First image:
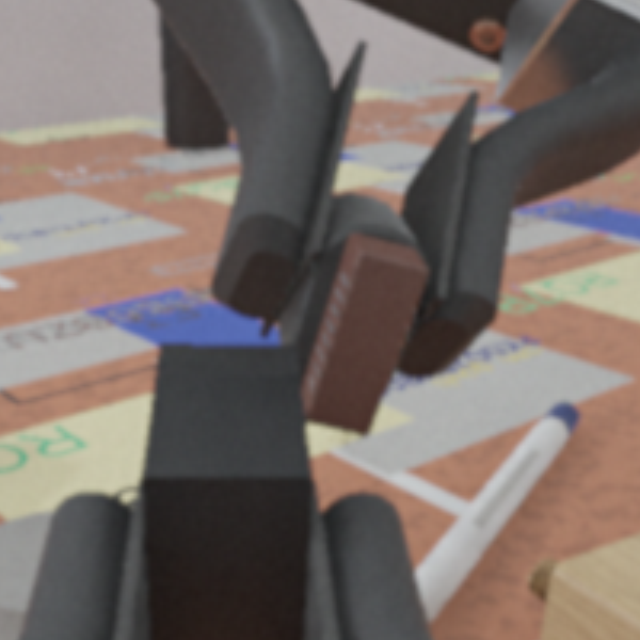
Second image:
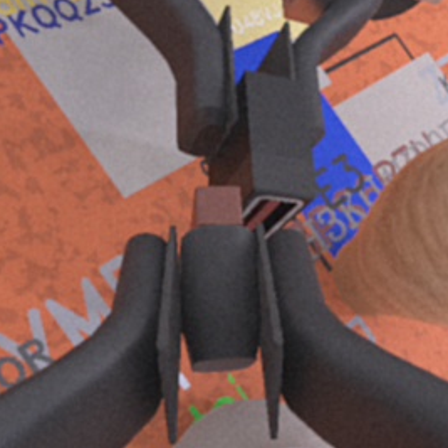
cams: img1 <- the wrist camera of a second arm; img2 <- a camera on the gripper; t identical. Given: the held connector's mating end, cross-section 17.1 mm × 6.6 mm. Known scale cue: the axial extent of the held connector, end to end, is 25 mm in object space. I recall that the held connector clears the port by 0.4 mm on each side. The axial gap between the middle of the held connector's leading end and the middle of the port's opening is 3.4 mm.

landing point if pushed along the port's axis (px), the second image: (211, 190)

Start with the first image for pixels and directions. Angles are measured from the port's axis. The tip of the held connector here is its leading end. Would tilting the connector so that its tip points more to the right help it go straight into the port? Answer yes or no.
no

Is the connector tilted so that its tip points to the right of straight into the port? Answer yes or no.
yes
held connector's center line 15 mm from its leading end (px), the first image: (344, 297)
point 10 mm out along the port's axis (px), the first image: (227, 407)

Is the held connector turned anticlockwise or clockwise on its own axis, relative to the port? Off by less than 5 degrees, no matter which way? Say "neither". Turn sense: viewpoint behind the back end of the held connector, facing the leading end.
anticlockwise
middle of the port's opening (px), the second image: (260, 221)

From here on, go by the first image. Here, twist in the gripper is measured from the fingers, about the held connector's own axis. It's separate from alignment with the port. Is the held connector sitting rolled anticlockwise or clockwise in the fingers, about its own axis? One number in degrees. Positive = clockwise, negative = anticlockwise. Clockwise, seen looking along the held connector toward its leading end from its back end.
+6
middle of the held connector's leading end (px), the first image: (364, 349)
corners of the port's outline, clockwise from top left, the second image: (261, 197), (300, 202), (259, 241), (225, 237)

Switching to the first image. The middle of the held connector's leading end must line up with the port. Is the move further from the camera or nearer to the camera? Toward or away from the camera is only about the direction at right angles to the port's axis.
further

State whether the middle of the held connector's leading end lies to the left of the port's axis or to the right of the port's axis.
right
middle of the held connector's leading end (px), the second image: (212, 209)
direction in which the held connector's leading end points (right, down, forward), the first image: [0.06, 0.55, -0.83]
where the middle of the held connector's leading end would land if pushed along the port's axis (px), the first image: (368, 364)
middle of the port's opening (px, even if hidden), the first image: (227, 454)
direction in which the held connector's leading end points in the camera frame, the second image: [-0.08, -0.96, 0.28]
